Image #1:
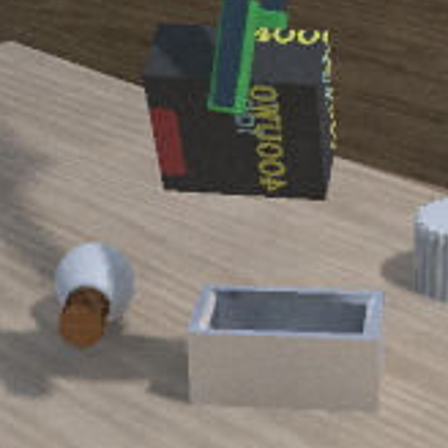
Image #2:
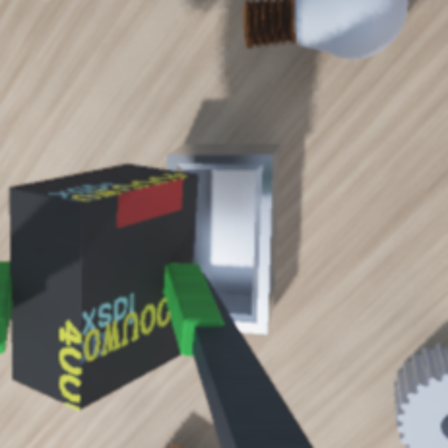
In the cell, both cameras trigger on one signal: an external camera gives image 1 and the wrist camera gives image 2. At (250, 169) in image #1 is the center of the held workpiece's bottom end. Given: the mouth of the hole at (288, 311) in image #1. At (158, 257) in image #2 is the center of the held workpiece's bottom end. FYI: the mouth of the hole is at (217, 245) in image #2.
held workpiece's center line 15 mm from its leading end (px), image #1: (245, 128)
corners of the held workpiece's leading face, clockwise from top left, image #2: (128, 162), (199, 174), (187, 352), (122, 329)
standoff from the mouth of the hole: 46 mm
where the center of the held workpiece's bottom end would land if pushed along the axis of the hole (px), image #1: (255, 321)
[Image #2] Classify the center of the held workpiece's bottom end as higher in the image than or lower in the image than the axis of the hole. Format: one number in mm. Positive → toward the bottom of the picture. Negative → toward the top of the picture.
-8
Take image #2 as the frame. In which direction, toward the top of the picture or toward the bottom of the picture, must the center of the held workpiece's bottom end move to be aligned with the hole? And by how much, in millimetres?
down, 8 mm
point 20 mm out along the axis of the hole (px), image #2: (205, 263)
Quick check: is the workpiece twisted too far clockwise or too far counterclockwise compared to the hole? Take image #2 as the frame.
clockwise
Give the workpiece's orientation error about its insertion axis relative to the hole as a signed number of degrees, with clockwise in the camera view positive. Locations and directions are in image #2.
4°
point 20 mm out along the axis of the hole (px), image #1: (286, 247)
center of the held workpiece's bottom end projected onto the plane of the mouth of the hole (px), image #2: (194, 216)
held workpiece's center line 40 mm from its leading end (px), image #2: (44, 299)
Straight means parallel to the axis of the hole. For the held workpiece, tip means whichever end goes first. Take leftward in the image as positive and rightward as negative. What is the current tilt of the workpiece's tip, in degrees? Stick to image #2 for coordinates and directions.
-22°
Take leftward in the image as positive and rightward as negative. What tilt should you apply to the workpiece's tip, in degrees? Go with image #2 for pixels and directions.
22°
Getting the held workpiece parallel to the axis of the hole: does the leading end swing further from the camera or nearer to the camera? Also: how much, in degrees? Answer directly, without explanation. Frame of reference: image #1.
nearer, 22°
